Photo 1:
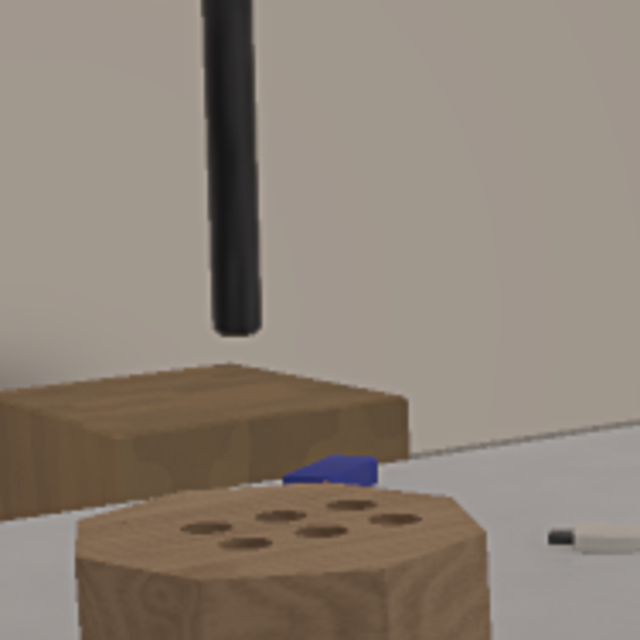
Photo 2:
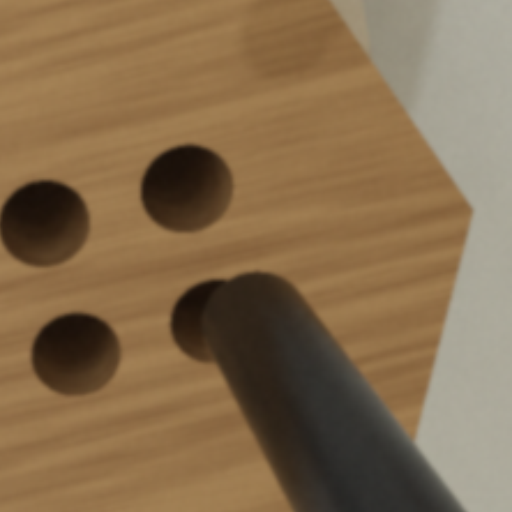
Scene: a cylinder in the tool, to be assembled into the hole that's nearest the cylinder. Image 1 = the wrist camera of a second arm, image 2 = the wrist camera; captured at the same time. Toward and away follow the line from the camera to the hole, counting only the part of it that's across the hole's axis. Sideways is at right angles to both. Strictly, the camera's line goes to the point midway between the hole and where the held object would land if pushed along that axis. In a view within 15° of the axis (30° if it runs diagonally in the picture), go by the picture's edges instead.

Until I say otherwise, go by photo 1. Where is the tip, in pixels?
(237, 334)
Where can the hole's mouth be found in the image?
(244, 543)
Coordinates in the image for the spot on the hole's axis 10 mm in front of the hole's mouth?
(240, 478)
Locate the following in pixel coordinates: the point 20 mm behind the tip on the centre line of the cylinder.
(233, 199)
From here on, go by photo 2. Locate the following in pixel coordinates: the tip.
(252, 318)
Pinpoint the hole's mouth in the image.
(186, 189)
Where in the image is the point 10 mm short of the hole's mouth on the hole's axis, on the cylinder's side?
(207, 223)
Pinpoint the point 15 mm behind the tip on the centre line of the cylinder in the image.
(300, 393)
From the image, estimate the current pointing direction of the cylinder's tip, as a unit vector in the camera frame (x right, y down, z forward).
[0.03, -0.24, 0.97]
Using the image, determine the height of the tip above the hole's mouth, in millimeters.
32
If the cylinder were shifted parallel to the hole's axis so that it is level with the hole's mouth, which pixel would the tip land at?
(177, 189)
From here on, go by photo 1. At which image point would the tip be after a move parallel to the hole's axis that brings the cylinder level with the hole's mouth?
(250, 543)
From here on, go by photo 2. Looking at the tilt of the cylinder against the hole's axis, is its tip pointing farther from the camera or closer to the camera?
farther
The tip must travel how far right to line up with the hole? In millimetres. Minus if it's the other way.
1
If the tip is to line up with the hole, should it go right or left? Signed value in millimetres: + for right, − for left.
1
